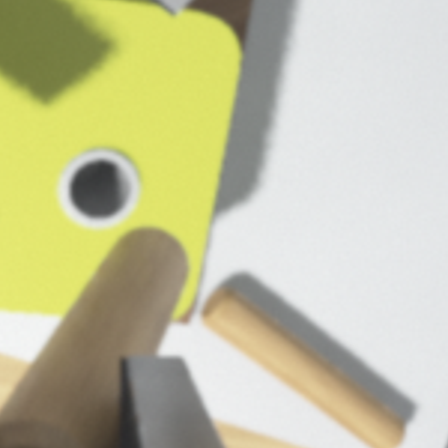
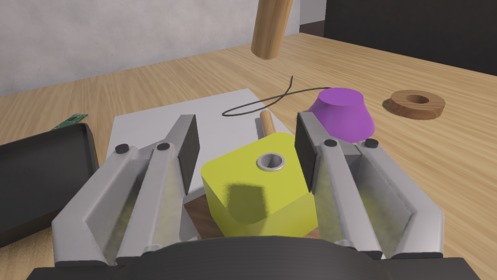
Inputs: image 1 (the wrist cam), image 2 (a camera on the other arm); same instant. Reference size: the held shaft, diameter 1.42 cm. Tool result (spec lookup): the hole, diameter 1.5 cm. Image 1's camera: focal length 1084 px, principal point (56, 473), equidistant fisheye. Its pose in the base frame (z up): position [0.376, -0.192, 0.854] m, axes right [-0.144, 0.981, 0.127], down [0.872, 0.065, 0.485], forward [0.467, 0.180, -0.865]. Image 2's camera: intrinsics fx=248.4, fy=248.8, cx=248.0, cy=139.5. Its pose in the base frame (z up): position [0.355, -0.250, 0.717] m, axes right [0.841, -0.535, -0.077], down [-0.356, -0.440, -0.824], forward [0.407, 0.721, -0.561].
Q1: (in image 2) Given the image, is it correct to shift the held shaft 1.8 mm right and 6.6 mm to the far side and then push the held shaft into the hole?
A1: No. Tilt the held shaft's tail end 13 degrees left and 16 degrees to the far side, pivoting on its leading end. Then make that move, and push it straight in.
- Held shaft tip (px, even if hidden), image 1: (150, 262)
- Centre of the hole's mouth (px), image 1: (99, 189)
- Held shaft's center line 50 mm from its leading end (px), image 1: (90, 374)
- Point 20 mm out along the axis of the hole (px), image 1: (114, 211)
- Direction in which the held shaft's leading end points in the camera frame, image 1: [0.23, -0.46, 0.86]
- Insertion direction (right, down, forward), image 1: [-0.13, -0.48, 0.87]
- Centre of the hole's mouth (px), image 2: (271, 160)
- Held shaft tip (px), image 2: (264, 54)
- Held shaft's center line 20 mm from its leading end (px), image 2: (273, 13)
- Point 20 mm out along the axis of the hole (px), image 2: (270, 136)
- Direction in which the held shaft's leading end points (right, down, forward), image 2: [-0.15, 0.63, 0.76]
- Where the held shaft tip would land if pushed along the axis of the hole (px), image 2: (268, 167)
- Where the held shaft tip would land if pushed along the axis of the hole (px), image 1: (85, 165)
